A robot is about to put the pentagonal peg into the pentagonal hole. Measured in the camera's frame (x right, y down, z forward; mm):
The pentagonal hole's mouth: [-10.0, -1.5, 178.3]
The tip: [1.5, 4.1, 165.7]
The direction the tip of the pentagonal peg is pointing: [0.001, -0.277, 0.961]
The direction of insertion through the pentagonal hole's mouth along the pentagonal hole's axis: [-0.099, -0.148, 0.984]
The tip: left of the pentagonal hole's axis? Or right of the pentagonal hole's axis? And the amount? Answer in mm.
10 mm right

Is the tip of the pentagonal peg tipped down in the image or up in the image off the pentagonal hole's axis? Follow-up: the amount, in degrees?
8 degrees up

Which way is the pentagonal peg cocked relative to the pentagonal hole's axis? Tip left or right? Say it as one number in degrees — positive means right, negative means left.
6

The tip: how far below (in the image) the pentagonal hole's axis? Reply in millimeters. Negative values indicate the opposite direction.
4
